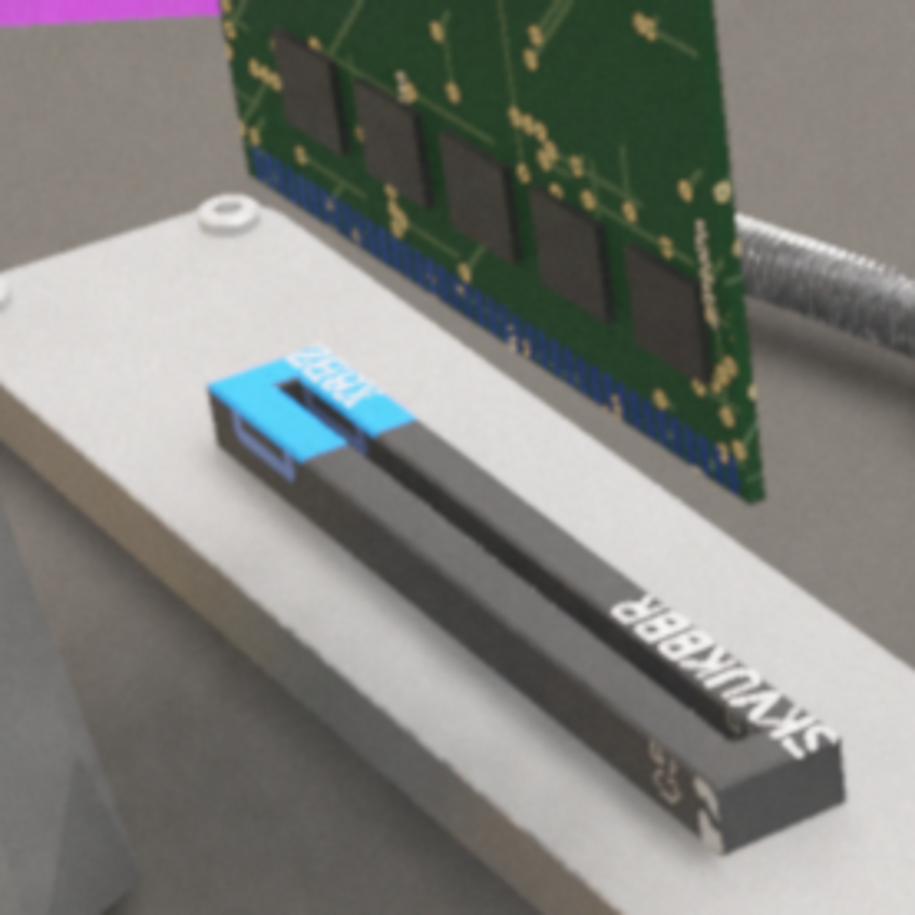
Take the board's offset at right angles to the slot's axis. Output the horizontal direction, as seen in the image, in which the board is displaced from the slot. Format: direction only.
right
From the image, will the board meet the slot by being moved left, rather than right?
Yes
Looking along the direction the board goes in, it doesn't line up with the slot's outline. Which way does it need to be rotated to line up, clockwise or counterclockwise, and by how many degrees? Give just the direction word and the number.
clockwise 1.7
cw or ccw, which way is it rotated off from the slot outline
ccw
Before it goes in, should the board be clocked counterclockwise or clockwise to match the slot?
clockwise
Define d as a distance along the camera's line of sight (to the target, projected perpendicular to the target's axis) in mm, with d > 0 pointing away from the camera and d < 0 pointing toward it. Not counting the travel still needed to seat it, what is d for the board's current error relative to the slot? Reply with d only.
-7.6
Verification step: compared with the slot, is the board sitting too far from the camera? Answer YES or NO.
NO
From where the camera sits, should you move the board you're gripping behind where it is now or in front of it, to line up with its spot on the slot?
Behind
